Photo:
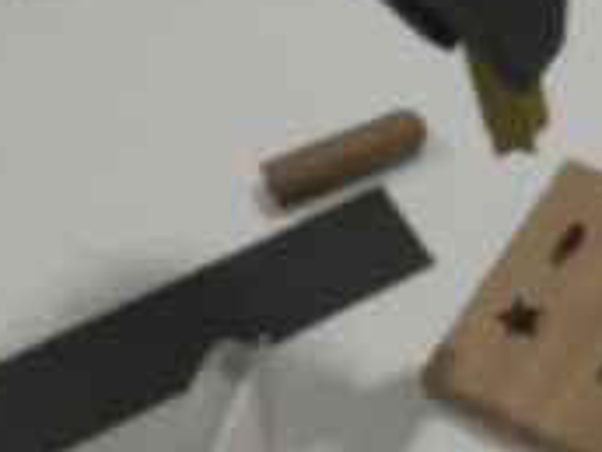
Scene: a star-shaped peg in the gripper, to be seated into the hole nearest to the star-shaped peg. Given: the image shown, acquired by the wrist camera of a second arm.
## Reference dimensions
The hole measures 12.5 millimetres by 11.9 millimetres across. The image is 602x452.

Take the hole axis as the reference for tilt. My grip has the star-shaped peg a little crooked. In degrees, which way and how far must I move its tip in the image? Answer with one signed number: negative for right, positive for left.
7.8°
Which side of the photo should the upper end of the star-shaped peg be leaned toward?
The right.
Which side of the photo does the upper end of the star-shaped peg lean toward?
The left.
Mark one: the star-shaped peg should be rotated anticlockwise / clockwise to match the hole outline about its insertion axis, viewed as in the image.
anticlockwise
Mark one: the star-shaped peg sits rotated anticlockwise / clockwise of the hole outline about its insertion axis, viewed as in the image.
clockwise
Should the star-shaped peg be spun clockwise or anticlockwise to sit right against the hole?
anticlockwise
